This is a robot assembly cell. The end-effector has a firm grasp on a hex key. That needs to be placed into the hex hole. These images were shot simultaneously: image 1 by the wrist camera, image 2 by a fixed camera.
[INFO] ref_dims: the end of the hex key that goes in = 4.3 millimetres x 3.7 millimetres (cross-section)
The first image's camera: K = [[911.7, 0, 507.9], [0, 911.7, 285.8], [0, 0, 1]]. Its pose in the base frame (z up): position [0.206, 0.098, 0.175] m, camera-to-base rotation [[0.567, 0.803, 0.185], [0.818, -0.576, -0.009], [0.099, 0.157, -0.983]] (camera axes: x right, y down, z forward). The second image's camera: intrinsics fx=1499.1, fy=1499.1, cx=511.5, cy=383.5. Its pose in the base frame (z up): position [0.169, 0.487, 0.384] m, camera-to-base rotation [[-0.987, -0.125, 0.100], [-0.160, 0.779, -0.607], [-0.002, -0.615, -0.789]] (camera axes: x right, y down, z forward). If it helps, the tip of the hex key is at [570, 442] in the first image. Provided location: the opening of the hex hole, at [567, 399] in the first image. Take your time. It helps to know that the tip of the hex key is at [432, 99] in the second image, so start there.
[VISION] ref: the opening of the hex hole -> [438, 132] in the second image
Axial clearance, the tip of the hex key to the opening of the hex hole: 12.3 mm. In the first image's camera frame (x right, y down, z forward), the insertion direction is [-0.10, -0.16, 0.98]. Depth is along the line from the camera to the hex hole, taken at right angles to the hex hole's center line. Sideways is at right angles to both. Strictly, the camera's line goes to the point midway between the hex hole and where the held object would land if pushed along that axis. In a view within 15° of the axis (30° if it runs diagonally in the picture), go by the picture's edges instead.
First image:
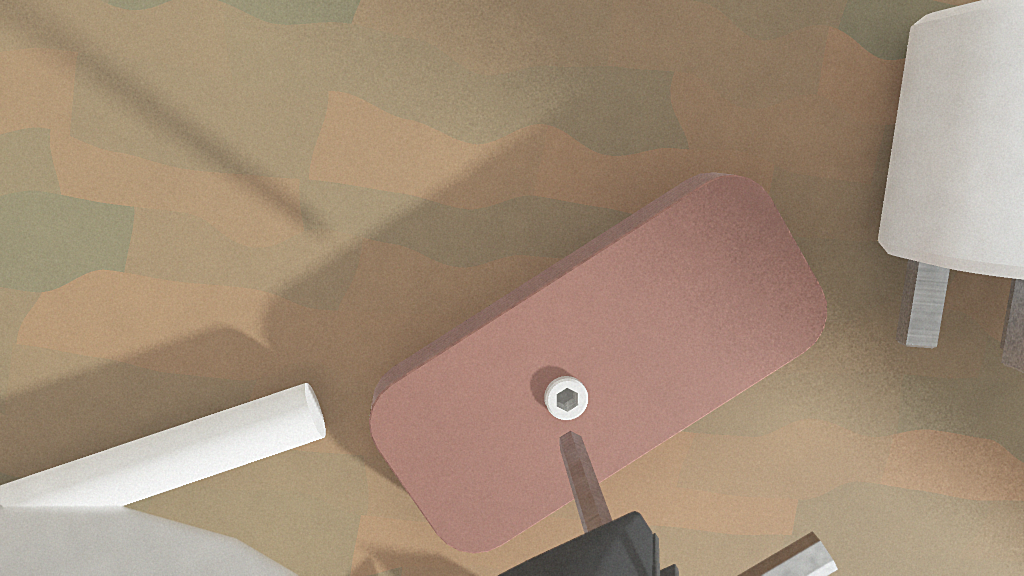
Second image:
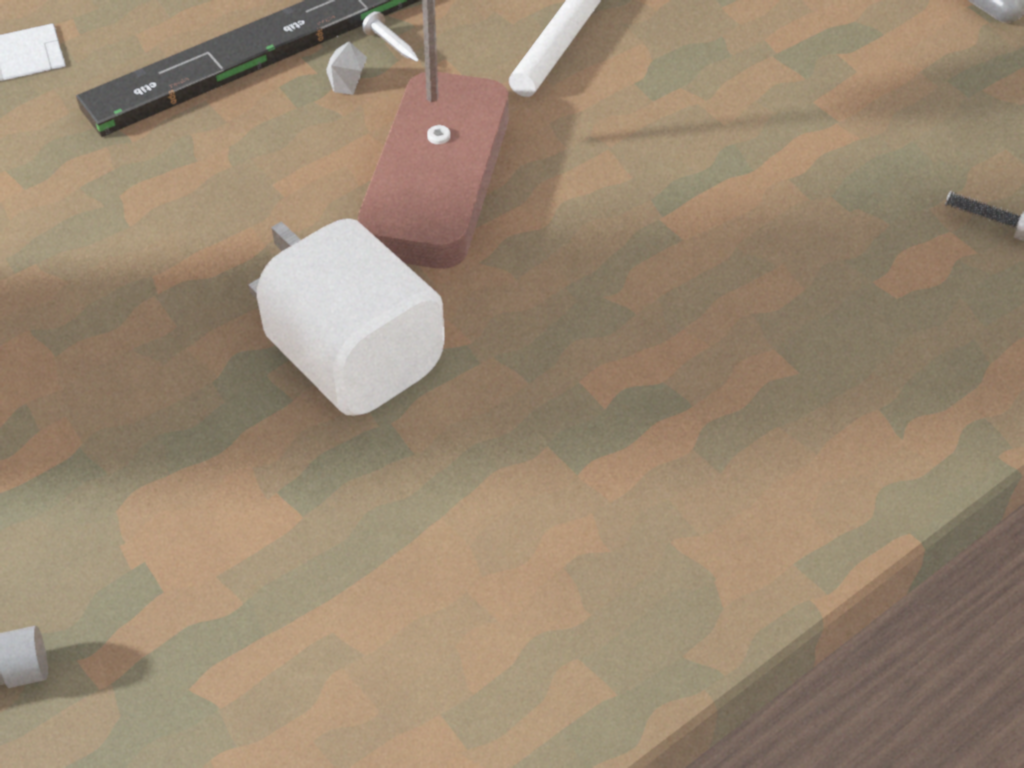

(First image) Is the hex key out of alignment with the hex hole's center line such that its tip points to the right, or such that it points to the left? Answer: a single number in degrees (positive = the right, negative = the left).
3
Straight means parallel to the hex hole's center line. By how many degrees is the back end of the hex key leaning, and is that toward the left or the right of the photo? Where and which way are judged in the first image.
3°, toward the left.
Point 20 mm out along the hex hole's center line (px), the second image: [436, 89]
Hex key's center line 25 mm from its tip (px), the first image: [590, 503]
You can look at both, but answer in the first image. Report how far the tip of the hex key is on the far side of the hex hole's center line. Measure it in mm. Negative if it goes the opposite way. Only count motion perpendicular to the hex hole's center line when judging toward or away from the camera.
2.8
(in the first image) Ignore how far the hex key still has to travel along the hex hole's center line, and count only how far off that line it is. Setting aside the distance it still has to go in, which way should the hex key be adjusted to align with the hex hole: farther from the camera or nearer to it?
Nearer
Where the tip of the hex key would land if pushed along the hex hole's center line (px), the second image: [434, 125]
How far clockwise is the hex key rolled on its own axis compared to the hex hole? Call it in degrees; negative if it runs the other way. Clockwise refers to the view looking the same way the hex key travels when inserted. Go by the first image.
0
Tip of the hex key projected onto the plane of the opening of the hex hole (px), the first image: [559, 420]
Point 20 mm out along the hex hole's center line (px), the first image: [587, 434]
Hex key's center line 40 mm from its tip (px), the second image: [428, 3]
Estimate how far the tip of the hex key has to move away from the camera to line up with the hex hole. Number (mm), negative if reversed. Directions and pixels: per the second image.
-3.9
